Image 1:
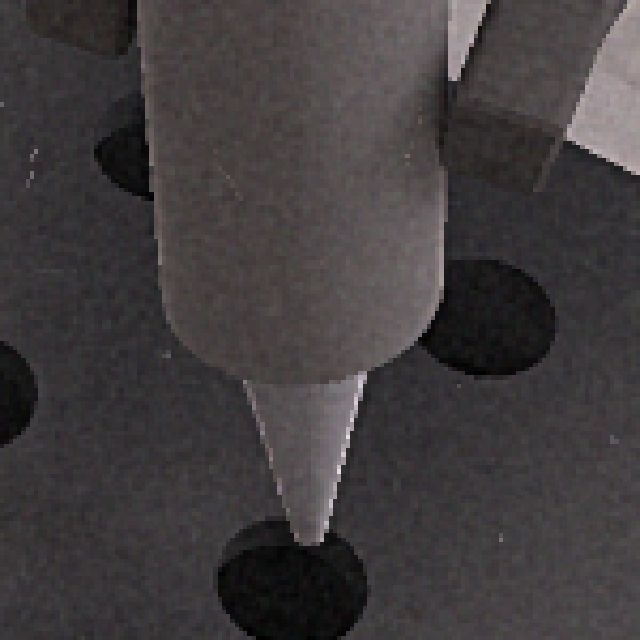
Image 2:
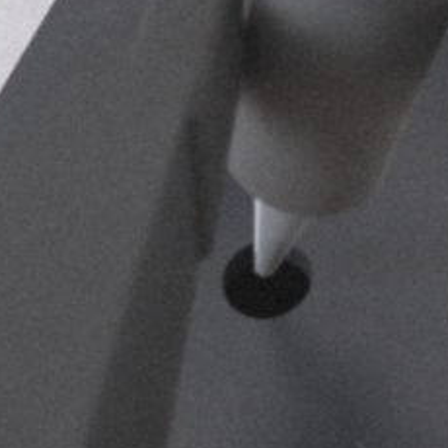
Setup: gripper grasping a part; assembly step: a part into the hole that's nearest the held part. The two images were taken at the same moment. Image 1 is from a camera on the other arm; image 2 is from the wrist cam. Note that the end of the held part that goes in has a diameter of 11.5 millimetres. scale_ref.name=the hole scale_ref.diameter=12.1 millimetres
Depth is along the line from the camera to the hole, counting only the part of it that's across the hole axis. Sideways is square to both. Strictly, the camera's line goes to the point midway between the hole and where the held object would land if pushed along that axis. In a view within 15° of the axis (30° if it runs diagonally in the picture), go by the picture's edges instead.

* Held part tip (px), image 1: (309, 534)
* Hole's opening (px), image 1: (291, 582)
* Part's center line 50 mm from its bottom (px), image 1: (293, 53)
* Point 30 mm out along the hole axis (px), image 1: (366, 378)
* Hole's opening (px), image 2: (267, 278)
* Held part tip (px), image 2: (264, 268)
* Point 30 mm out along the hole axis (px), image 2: (251, 129)
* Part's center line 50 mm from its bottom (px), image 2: (347, 15)
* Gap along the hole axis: 4.9 mm
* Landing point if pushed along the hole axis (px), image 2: (267, 290)
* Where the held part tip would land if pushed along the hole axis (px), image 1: (298, 564)
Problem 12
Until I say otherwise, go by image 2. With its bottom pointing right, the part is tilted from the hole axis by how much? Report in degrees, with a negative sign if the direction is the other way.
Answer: -13
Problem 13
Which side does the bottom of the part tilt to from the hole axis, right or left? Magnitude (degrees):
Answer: Left, 13°
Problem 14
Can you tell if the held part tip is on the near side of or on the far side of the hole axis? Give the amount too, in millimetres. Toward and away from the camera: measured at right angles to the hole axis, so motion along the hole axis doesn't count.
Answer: Near side, 1.8 mm
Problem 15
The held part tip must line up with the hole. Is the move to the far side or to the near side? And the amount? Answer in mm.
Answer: Far side, 1.8 mm
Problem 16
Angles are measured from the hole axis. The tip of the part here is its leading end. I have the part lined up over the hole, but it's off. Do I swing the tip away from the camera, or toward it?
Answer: Toward the camera.
